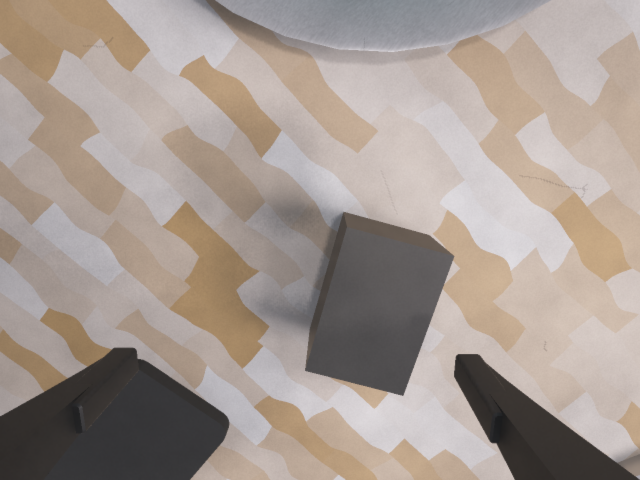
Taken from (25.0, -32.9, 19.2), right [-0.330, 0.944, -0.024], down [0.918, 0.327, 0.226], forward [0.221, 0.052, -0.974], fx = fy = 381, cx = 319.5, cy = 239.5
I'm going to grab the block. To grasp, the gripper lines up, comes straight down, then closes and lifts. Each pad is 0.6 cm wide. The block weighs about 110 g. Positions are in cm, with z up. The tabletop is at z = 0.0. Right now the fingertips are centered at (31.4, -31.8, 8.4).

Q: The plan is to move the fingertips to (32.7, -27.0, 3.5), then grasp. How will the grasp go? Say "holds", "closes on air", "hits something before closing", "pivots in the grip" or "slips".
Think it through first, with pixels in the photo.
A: Open fingertips: (286, 358) and (506, 362)
Their height above the table: 3.5 cm
Way in: clear.
The fingers overlap it by 0.5 cm from their tips.
Width at the pads: 4.5 cm
Once gripped, the pads press on it head-on.
Weight: about 110 g
Center of mass: (371, 298), 2.5 cm horizontally from the middle of where it's gripped
The pads can hold that.
Answer: holds

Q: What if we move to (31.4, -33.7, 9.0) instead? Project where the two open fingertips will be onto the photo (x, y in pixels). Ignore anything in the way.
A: (65, 348) and (397, 355)

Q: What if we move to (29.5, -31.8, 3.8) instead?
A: (202, 262) and (437, 265)

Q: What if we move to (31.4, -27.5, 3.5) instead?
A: (284, 330) and (508, 334)

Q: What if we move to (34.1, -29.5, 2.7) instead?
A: (229, 358) and (436, 362)

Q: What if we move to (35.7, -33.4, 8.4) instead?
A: (63, 451) and (355, 458)

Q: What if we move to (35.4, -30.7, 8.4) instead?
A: (143, 468) and (436, 475)

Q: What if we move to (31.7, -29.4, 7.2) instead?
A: (218, 369) and (503, 375)
